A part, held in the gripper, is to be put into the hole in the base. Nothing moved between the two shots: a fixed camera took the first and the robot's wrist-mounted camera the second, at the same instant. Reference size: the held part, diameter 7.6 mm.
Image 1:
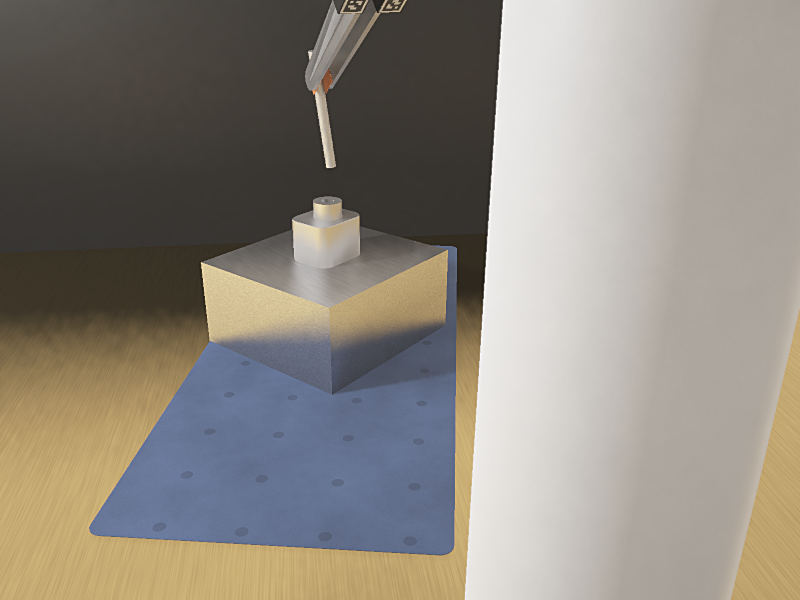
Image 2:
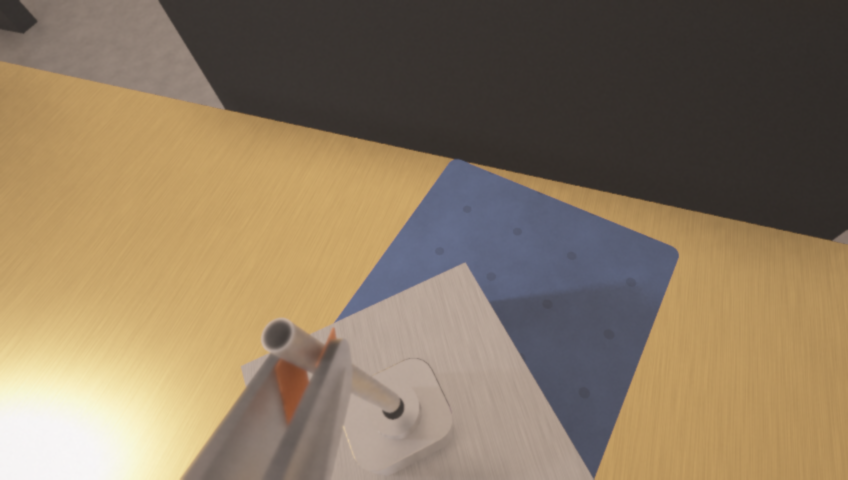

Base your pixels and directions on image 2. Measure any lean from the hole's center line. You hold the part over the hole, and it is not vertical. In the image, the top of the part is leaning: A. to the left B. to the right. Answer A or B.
A
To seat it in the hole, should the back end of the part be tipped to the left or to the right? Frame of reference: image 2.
right
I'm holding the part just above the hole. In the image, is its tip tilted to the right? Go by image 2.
Yes
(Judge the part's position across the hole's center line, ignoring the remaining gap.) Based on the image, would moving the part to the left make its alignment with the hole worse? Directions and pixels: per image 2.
No
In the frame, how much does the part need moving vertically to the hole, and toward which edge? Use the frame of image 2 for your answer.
2.8 mm, toward the top edge
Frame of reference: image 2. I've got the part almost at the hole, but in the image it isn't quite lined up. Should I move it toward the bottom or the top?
top
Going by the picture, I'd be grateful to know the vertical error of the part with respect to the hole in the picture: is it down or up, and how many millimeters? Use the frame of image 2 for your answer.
Down, 2.8 mm
